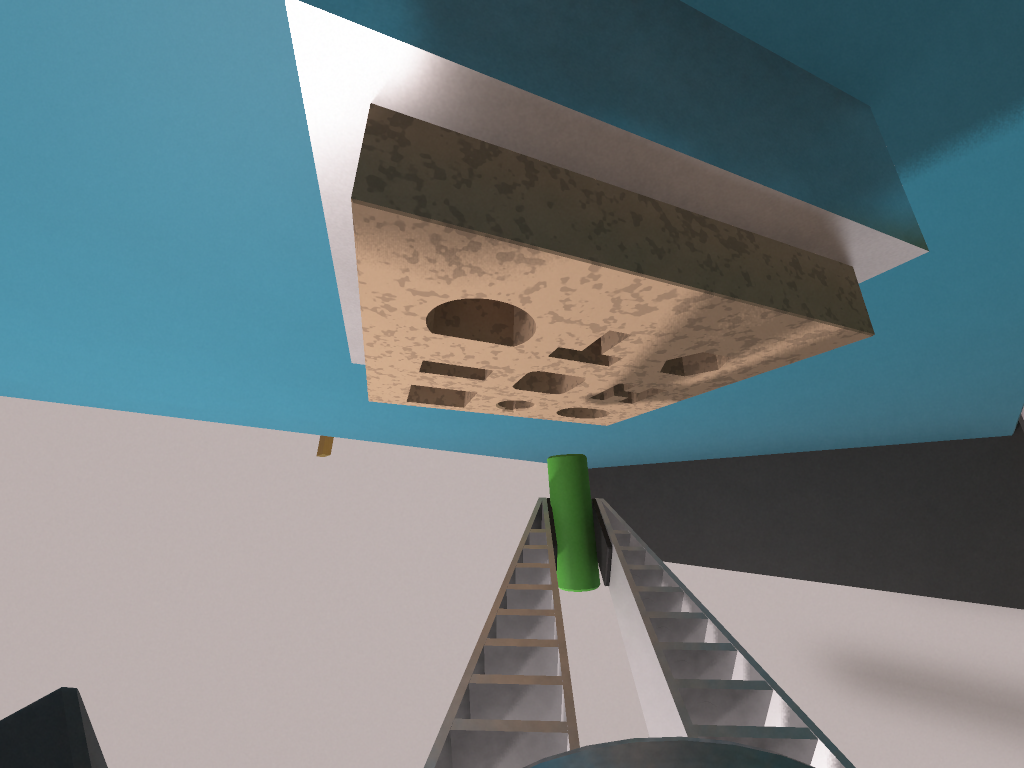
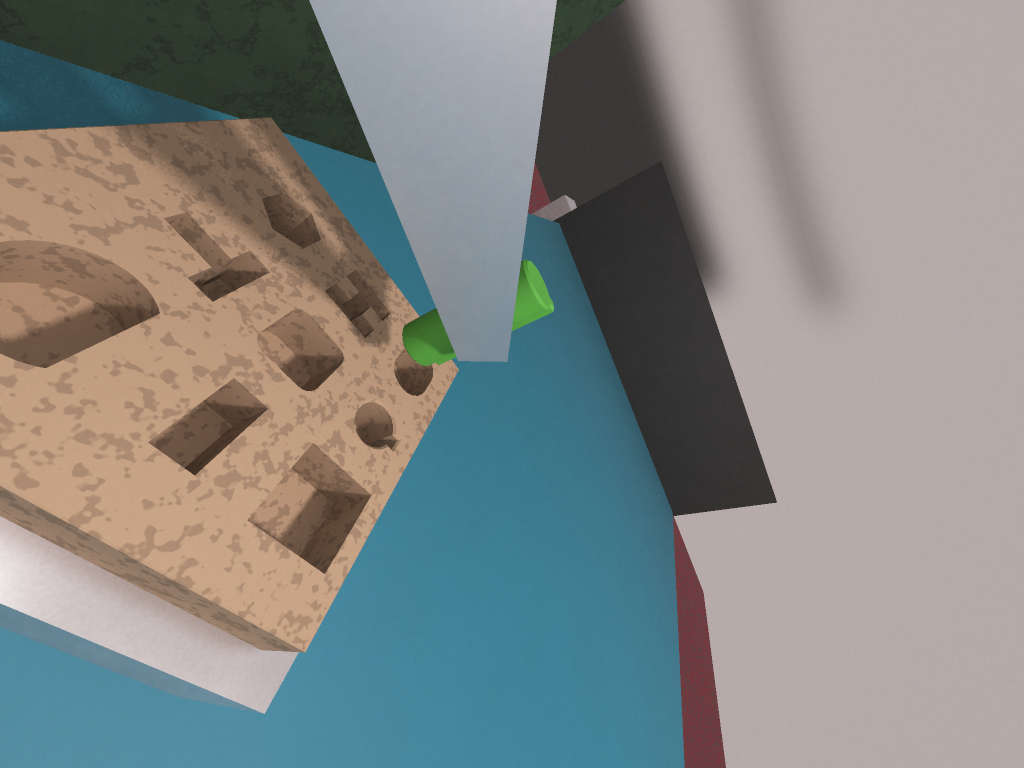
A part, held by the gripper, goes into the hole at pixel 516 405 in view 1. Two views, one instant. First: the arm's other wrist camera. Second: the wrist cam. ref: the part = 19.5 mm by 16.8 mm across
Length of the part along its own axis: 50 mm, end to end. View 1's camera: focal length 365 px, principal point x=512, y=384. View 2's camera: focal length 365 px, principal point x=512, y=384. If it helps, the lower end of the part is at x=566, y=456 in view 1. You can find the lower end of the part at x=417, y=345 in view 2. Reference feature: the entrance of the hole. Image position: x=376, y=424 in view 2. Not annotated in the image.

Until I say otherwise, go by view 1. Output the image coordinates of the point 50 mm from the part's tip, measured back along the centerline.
x=578, y=586
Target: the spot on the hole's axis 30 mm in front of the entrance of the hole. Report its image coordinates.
x=514, y=471
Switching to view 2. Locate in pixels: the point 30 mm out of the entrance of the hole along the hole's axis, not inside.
x=436, y=401
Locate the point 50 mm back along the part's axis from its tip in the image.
x=538, y=283
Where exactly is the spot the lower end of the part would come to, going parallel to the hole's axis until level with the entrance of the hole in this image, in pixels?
x=373, y=366
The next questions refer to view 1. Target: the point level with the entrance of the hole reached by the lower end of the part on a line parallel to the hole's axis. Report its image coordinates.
x=565, y=402
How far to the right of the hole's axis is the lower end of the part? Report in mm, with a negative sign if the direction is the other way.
23
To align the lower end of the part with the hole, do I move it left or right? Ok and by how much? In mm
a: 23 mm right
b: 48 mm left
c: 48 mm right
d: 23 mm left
d
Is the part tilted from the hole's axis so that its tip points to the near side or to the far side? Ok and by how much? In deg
Near side, 2 degrees
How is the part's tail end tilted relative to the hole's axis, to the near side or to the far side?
Far side
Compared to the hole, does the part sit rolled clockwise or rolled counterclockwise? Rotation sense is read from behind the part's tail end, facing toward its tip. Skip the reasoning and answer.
Counterclockwise
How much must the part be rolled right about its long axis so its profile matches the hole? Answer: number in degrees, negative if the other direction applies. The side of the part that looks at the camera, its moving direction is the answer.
20
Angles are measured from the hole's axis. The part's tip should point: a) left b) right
b
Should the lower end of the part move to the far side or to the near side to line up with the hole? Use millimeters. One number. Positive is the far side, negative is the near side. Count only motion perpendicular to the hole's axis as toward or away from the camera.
7
